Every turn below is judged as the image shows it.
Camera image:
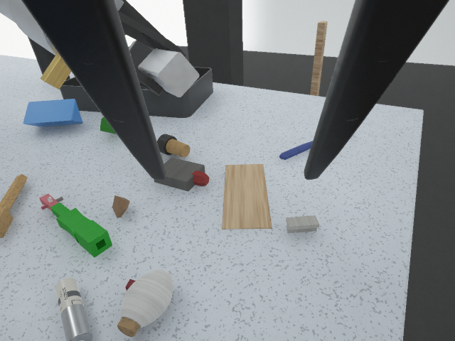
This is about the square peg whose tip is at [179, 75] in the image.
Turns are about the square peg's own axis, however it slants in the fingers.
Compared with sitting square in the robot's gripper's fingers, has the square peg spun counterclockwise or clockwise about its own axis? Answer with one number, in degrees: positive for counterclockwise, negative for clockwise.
-8
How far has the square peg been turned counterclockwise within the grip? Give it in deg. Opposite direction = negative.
-8
